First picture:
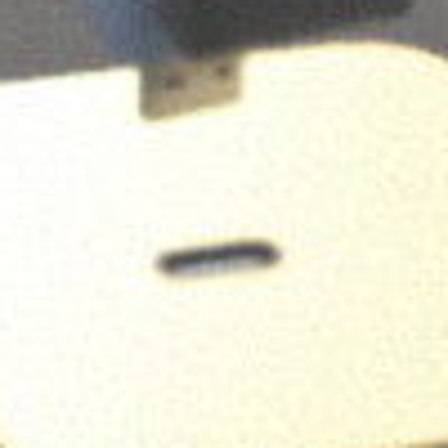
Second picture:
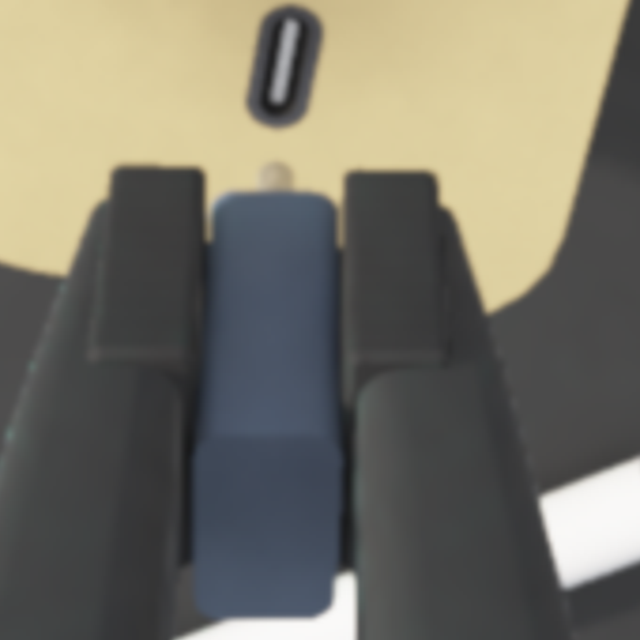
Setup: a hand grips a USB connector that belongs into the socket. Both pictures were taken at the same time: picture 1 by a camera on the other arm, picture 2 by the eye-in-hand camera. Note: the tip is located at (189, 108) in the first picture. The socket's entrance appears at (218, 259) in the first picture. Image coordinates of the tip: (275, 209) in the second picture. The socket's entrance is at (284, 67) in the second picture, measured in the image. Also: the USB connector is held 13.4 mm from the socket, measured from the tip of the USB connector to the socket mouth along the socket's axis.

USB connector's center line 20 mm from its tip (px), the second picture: (270, 408)
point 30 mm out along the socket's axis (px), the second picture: (276, 330)
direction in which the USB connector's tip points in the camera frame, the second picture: [-0.04, -0.54, 0.84]
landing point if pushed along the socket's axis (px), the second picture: (278, 101)
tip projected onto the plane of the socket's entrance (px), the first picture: (180, 265)
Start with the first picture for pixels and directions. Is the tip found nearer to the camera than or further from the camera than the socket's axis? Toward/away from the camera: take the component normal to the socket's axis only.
nearer
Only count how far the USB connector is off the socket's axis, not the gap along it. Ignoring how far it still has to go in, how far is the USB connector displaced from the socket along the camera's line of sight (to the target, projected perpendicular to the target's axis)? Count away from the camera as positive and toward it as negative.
-1 mm
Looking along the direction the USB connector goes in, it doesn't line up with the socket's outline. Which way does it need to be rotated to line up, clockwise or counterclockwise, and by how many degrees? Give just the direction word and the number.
clockwise 8
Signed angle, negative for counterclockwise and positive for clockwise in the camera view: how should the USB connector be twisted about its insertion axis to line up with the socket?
8°
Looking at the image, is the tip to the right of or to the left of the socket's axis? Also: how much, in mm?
3 mm left
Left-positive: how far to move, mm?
-3 mm
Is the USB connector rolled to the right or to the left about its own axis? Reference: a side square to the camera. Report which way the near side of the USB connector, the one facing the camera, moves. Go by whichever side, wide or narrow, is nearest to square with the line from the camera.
right
